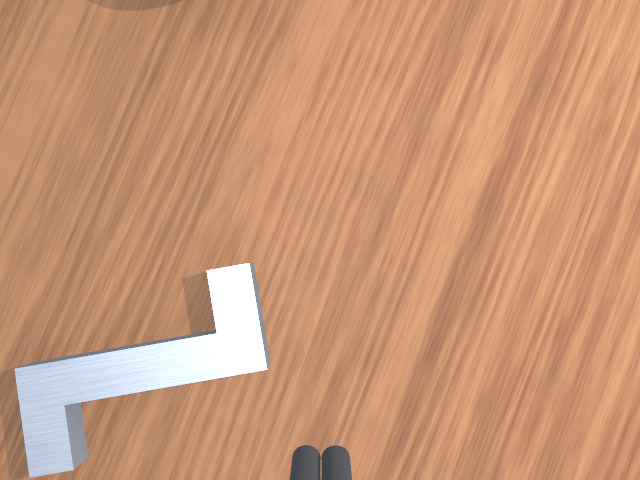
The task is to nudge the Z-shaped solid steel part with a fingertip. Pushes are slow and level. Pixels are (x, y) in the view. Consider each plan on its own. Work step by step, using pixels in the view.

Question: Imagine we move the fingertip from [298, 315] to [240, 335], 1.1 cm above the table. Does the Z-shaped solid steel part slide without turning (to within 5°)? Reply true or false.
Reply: Center of mass: [146, 365]
The line of the push goes through the center of mass.
That leaves almost no lever to turn it.
Answer: true

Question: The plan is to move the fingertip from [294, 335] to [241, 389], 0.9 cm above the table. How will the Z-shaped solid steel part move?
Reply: Center of mass: [146, 365]
Looking along the push, its line passes 5.2 cm left of the center of mass.
Pushing on the left turns it clockwise.
Answer: It slides, and turns clockwise by about 15° (seen from above).

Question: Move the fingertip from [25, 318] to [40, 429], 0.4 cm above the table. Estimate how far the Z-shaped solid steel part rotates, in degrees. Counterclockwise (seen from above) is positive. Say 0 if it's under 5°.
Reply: Center of mass: [146, 365]
Looking along the push, its line passes 7.3 cm right of the center of mass.
Pushing on the right turns it counterclockwise.
Answer: 26
